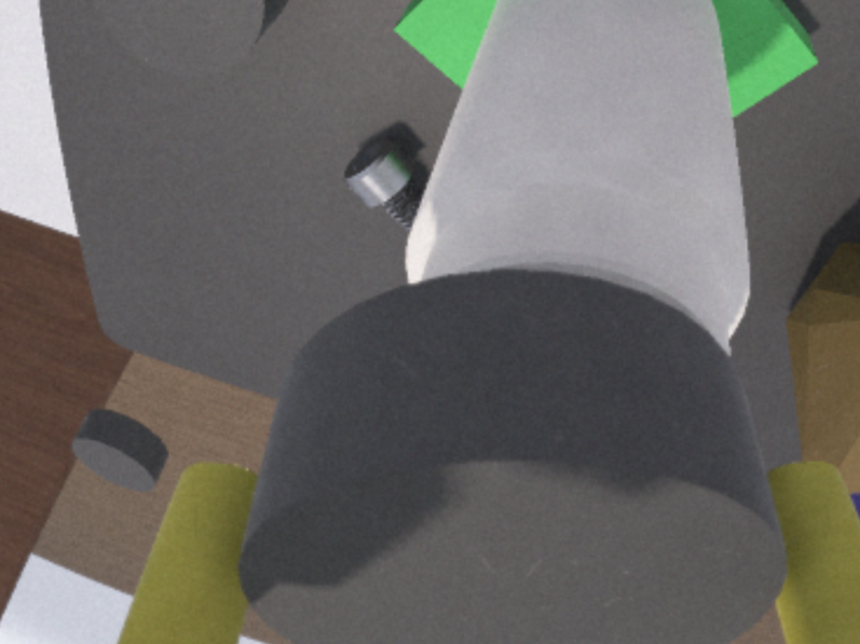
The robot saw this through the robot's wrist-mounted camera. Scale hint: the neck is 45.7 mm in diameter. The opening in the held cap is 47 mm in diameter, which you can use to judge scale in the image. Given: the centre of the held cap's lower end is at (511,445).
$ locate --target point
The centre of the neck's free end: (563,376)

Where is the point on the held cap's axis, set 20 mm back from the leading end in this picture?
(513,610)

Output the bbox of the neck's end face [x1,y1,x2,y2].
[409, 262, 722, 459]

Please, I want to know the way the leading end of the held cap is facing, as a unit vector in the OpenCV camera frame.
[0.00, -0.63, 0.78]

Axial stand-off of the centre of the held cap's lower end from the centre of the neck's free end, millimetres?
20 mm

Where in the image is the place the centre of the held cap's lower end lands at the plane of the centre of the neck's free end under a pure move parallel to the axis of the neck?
(535,311)

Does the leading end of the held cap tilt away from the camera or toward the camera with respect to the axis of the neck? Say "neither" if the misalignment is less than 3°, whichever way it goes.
away

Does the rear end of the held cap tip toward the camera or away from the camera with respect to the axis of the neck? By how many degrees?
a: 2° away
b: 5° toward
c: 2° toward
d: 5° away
b

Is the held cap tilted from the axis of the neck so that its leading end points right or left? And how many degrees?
left, 9°

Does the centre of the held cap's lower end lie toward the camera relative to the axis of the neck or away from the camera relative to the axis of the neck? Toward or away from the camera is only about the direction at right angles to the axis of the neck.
toward

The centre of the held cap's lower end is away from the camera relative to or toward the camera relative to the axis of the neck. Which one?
toward
